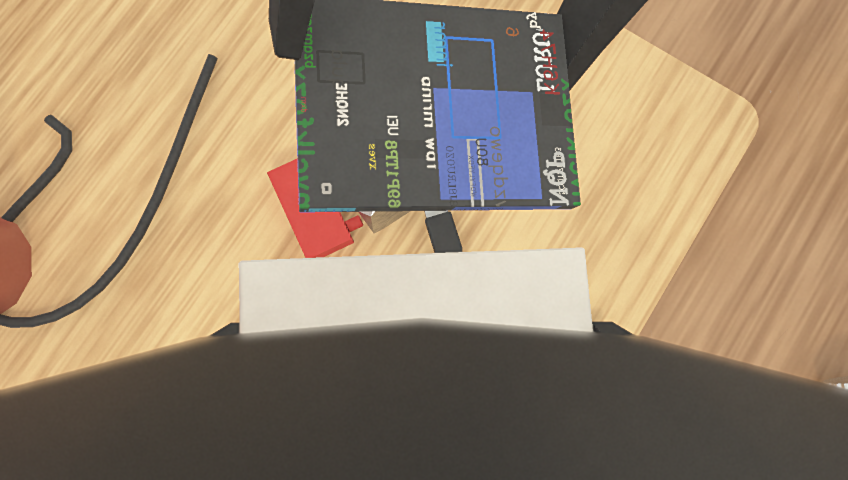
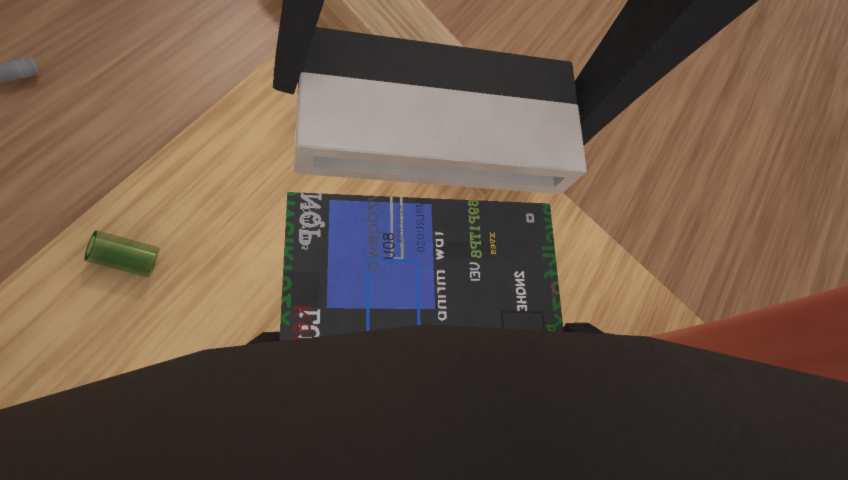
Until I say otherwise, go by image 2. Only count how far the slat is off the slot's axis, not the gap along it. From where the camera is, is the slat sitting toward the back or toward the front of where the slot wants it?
front
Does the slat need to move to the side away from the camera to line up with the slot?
Yes
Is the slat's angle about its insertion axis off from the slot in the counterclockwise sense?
Yes.
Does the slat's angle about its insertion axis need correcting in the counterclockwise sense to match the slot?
No.
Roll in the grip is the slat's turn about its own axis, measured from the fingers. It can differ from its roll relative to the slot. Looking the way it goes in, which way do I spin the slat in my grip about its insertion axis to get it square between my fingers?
Counterclockwise
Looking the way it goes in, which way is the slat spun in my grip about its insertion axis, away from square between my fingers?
Clockwise
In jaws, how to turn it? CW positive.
-11°
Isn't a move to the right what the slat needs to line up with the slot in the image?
Yes
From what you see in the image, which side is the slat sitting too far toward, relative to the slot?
The left
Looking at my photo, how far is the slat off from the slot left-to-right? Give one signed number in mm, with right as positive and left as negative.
-5.1 mm
